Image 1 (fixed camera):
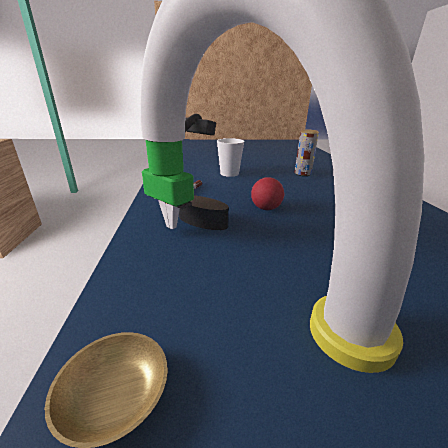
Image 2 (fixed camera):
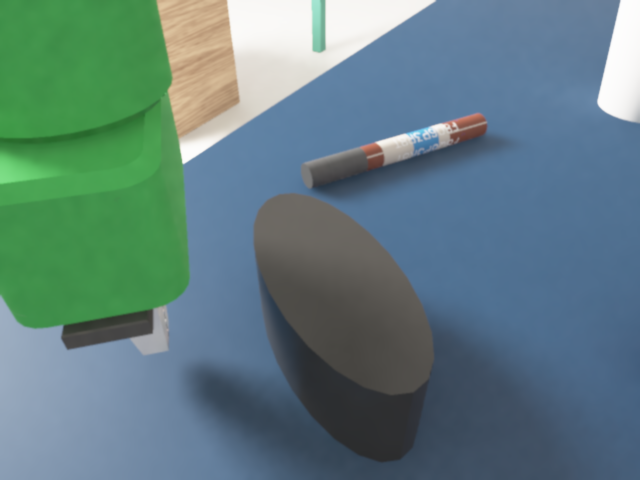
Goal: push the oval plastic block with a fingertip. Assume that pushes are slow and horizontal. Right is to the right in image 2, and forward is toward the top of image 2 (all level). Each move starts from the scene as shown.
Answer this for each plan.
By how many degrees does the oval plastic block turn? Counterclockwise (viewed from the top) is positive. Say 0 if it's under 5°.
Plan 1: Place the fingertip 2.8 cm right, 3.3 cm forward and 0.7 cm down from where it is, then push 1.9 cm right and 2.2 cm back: 0
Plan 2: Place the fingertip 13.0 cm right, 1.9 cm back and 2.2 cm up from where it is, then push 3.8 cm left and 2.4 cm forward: 0
